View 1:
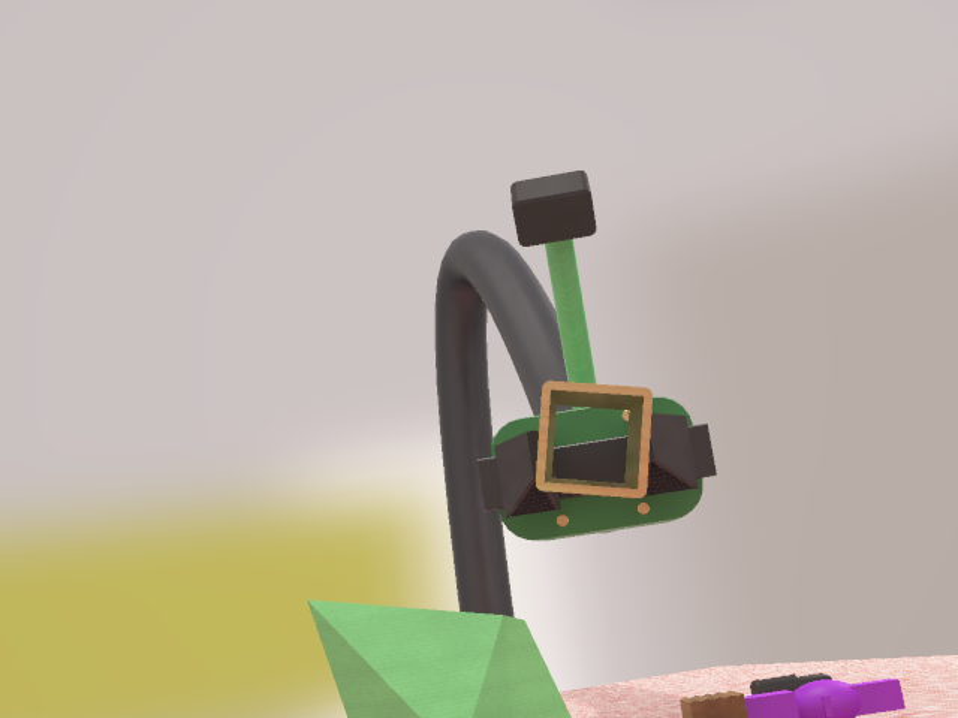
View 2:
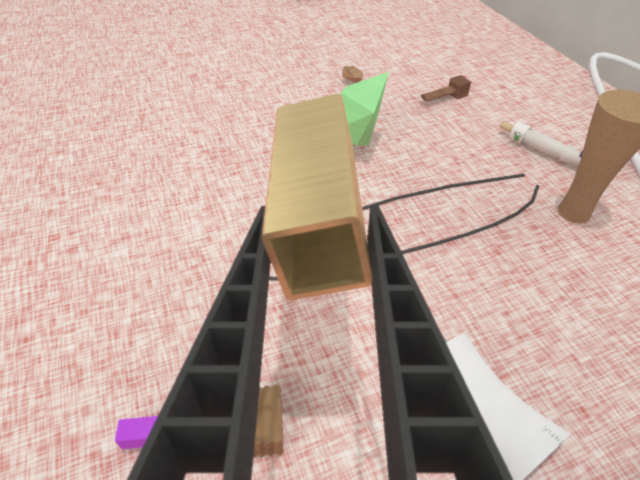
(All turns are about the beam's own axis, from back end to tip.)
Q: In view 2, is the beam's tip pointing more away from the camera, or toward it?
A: away
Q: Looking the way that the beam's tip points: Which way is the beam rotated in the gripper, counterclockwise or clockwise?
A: counterclockwise
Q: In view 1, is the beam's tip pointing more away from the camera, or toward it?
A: toward
